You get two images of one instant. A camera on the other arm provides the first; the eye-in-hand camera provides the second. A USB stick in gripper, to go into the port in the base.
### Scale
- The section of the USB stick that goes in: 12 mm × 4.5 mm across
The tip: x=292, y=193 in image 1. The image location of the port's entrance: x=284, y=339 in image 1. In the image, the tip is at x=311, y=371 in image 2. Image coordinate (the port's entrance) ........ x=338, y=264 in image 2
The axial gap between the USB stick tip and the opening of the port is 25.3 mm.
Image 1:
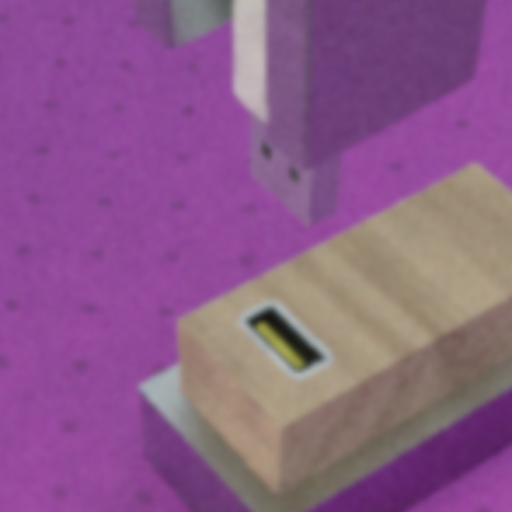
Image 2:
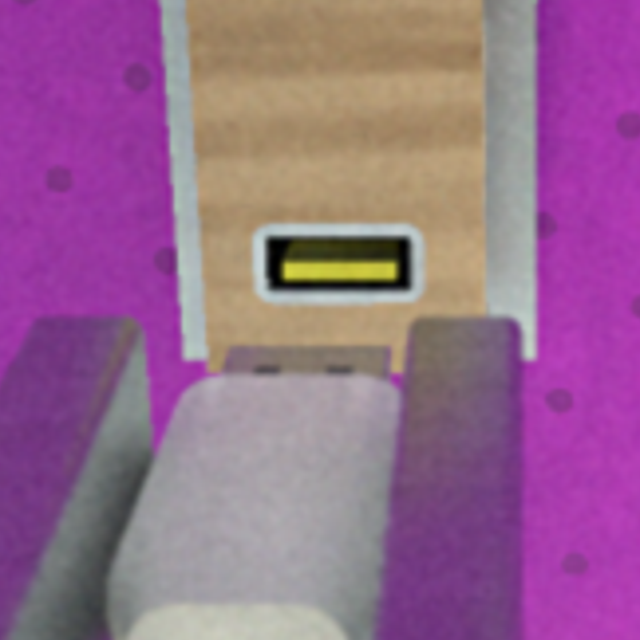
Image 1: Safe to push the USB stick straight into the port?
Yes. It's lined up and straight, so push it straight in.
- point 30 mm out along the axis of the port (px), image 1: x=295, y=162
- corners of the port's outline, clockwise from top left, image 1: x=243, y=320, x=272, y=304, x=327, y=358, x=298, y=375
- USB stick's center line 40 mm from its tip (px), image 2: x=247, y=623
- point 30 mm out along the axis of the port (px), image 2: x=305, y=394
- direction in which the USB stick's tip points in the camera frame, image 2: [0.03, -0.39, 0.92]
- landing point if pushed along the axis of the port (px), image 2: x=338, y=264
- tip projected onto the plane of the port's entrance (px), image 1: x=284, y=339
